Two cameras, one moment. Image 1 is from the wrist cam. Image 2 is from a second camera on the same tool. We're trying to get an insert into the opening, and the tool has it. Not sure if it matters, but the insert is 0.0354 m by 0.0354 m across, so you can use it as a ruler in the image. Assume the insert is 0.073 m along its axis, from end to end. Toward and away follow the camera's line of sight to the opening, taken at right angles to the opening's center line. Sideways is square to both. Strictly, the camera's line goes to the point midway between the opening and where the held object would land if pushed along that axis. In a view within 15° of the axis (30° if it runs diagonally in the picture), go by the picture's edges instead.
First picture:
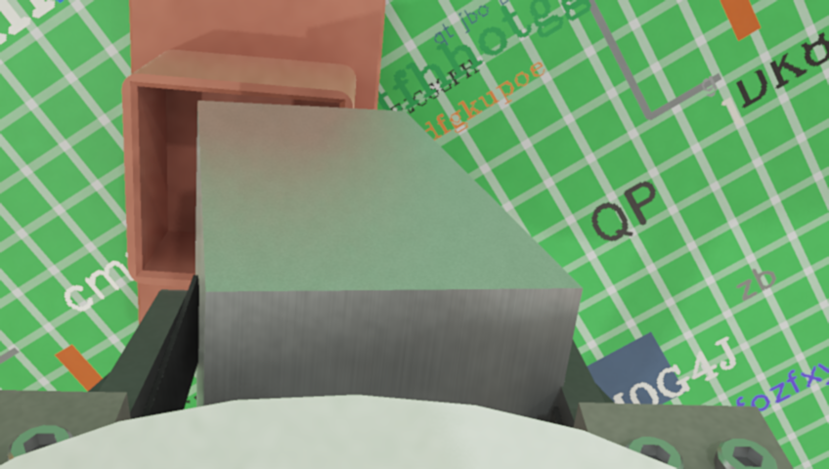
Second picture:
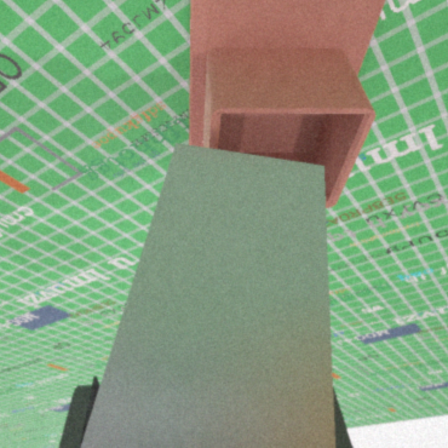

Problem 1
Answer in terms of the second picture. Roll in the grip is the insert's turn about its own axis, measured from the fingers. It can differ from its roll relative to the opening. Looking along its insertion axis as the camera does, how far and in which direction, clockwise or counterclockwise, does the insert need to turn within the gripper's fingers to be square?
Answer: It needs to turn 3° counterclockwise in the fingers.
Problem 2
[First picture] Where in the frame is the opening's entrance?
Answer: (237, 191)
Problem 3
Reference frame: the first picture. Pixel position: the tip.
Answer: (299, 203)
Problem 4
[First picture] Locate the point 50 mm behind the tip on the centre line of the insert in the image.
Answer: (347, 339)
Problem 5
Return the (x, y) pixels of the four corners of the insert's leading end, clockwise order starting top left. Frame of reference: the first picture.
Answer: (197, 100), (405, 111), (386, 292), (195, 294)
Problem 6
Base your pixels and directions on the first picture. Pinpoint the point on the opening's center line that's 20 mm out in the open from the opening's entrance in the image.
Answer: (218, 229)
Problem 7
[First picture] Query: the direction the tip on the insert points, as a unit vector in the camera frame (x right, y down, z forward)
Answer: [-0.25, -0.37, 0.90]
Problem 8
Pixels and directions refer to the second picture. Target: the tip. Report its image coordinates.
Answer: (240, 199)
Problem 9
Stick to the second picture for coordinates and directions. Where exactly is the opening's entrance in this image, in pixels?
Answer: (281, 165)
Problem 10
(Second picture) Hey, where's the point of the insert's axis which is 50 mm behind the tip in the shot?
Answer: (211, 408)
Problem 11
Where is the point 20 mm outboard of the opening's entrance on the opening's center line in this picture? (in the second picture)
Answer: (294, 224)
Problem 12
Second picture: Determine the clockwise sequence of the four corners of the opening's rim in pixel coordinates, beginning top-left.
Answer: (221, 115), (366, 116), (328, 203), (213, 204)
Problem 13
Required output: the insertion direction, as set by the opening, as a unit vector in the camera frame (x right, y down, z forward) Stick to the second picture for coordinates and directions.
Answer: [-0.02, -0.73, 0.69]
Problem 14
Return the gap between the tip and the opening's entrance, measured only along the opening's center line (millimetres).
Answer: 10.5 mm
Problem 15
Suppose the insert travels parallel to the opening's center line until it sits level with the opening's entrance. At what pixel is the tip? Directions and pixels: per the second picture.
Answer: (236, 170)
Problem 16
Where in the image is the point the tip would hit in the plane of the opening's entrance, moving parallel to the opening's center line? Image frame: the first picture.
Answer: (303, 185)
